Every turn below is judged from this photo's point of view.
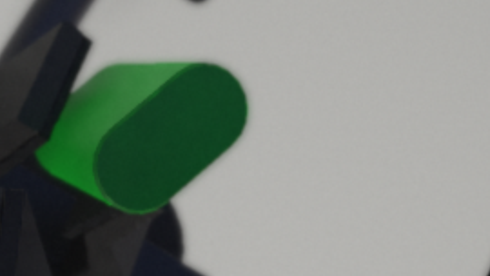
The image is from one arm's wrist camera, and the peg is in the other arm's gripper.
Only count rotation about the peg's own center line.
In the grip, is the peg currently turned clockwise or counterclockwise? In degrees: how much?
19° clockwise

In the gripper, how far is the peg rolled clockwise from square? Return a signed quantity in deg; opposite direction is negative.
+19
